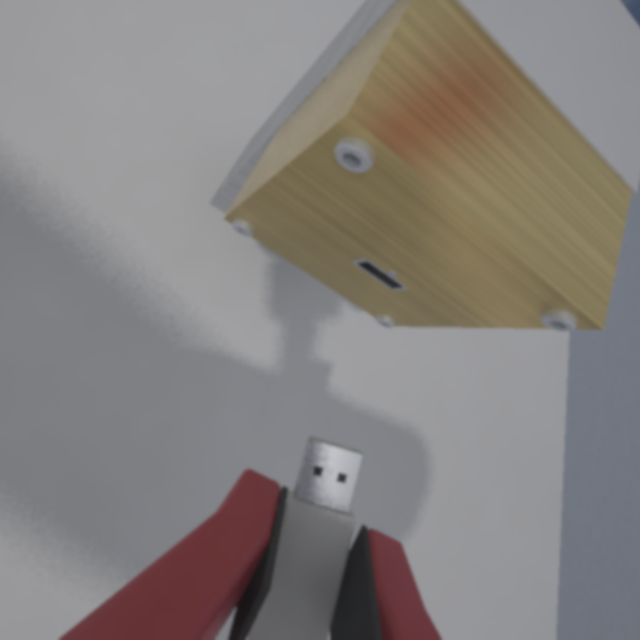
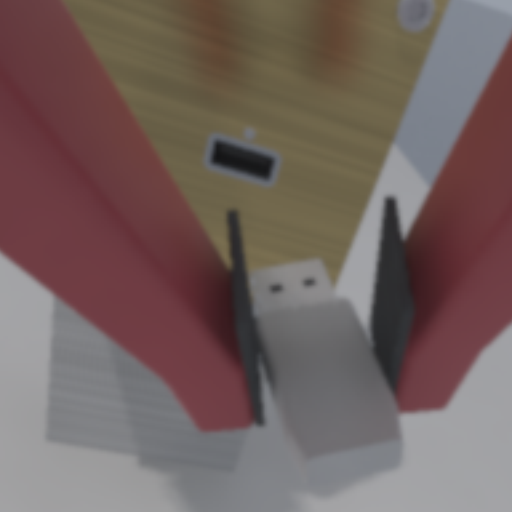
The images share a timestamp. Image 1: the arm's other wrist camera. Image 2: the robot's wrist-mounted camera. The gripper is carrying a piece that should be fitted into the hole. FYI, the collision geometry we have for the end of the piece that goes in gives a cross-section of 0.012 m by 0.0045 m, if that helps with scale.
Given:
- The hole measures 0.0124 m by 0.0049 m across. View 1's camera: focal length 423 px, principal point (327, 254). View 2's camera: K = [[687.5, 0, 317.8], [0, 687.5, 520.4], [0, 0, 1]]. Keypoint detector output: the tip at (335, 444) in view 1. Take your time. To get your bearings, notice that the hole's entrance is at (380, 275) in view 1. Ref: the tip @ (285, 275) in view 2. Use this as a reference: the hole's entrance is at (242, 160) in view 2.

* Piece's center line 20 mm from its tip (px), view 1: (309, 544)
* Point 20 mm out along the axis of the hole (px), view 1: (348, 348)
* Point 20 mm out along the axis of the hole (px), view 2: (244, 210)
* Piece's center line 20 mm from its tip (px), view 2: (315, 357)
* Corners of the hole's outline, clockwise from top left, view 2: (214, 138), (276, 157), (269, 181), (209, 163)
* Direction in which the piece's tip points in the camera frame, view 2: [-0.25, -0.80, 0.54]
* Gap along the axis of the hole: 40 mm
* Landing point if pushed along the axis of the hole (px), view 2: (274, 166)
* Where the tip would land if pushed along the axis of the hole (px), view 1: (400, 287)
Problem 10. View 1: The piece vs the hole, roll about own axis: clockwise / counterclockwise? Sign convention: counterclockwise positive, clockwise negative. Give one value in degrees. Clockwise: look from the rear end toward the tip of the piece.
21
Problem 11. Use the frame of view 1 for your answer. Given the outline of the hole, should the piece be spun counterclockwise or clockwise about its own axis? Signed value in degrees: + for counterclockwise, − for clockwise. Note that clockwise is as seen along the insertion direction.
-21
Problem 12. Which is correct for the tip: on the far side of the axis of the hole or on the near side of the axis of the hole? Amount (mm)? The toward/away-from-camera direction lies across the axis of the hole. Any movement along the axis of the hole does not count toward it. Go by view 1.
3 mm to the far side
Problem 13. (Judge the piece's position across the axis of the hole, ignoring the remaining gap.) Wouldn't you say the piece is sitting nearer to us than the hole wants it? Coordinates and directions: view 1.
No
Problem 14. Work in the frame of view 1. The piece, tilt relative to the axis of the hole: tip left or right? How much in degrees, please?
8 deg left
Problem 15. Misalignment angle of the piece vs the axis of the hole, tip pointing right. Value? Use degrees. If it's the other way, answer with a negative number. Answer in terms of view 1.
-8
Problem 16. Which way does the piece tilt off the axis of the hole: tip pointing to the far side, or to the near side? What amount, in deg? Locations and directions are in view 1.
7 deg to the near side
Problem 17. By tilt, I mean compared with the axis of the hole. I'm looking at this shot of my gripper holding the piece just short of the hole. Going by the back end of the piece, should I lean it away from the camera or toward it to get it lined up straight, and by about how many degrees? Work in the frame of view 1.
Toward the camera, 7°
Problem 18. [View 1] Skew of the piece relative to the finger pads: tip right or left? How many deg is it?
9 deg left
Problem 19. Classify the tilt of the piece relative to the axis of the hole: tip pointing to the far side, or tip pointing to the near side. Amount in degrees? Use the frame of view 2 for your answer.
5 deg to the near side
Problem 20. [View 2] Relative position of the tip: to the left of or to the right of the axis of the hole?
Right
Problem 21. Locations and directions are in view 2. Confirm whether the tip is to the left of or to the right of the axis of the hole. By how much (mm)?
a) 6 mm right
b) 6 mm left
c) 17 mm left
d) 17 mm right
a
